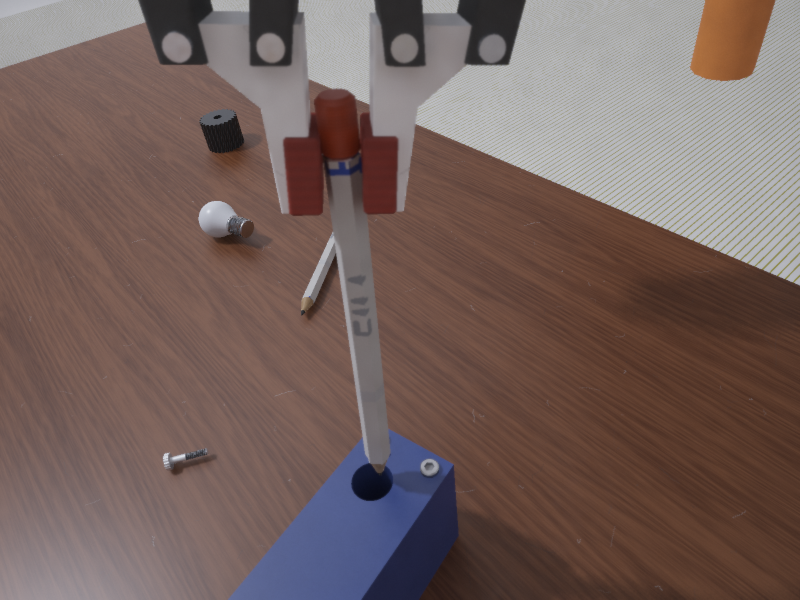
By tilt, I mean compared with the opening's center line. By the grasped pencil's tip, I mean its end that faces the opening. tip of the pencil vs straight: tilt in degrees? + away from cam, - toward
-3°
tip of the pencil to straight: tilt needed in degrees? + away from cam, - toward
+3°
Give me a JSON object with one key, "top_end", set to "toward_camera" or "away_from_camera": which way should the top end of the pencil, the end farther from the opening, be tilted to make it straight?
{"top_end": "toward_camera"}
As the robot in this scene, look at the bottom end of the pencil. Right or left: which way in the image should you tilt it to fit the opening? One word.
right
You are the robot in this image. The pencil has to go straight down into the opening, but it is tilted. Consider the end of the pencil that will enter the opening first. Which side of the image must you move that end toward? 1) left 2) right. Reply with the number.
2
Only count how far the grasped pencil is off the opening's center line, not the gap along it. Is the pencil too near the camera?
No
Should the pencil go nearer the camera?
Yes
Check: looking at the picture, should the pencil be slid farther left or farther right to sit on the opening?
Farther left
